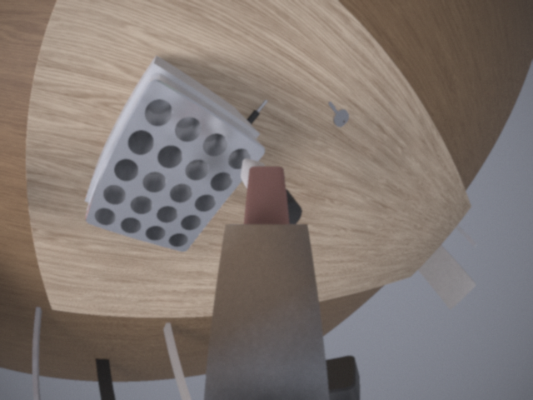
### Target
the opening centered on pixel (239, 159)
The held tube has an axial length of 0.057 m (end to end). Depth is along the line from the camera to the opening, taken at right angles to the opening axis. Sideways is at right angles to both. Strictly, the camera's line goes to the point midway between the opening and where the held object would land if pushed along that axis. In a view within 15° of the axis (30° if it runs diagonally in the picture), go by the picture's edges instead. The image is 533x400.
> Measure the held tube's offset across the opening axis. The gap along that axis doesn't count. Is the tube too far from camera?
No
